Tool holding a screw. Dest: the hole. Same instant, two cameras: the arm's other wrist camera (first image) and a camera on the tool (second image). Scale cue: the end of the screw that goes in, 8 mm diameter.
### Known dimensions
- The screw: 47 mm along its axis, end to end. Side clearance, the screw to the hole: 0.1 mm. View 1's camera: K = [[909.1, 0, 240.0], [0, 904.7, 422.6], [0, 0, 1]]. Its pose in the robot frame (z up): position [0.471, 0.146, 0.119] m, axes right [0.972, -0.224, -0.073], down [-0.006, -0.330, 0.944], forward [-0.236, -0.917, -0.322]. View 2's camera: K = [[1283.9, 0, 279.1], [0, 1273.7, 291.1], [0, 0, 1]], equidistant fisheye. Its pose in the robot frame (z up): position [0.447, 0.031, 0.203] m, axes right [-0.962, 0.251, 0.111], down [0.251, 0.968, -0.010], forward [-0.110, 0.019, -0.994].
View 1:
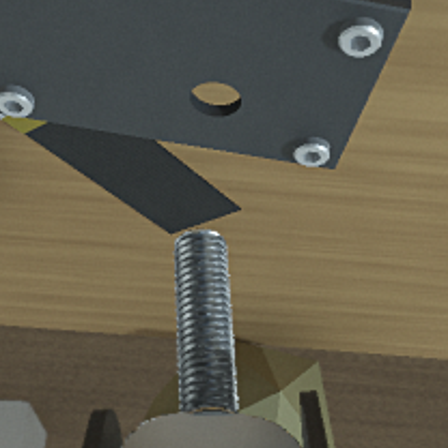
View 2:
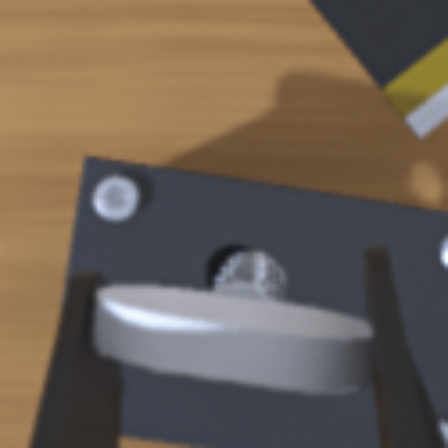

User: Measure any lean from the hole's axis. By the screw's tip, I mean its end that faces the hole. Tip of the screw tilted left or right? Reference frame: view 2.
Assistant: Right
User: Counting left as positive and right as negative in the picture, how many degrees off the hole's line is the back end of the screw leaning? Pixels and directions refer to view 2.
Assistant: 7.5°
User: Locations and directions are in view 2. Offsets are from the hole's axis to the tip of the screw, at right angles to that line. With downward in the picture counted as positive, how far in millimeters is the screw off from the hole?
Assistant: +1.9 mm
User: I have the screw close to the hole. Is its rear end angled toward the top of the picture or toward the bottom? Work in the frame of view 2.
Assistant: Bottom
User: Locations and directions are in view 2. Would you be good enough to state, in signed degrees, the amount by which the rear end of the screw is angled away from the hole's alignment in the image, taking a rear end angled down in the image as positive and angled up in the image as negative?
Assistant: +8.1°
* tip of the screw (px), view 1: [200, 244]
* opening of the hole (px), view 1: [215, 100]
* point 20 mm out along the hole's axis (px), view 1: [204, 208]
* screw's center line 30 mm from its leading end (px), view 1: [209, 424]
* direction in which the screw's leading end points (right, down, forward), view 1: [-0.06, -0.89, 0.45]
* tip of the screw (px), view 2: [252, 283]
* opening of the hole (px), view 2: [234, 273]
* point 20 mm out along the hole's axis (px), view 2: [246, 269]
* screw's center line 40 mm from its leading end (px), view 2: [234, 340]
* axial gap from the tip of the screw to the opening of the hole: 27.4 mm
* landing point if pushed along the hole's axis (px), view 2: [235, 286]
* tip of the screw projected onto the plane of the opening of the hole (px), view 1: [215, 91]
